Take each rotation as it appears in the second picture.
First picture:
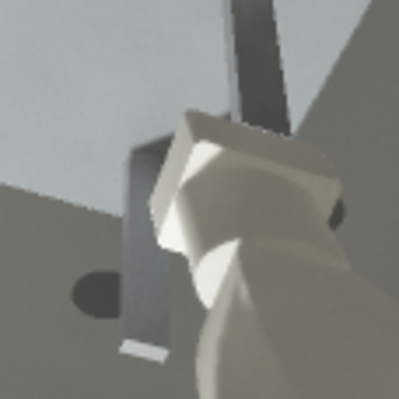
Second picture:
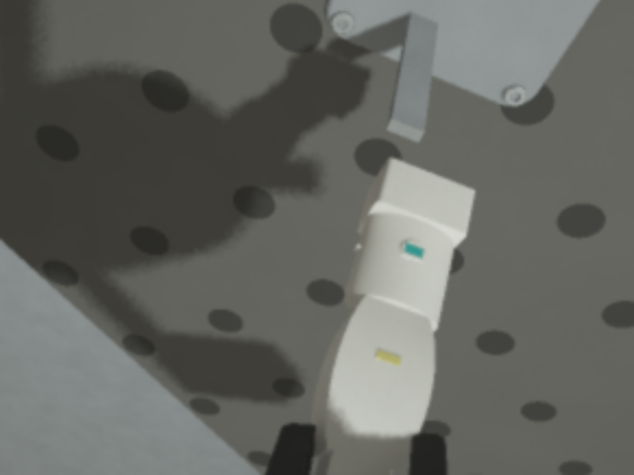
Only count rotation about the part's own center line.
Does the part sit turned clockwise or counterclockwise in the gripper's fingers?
Clockwise
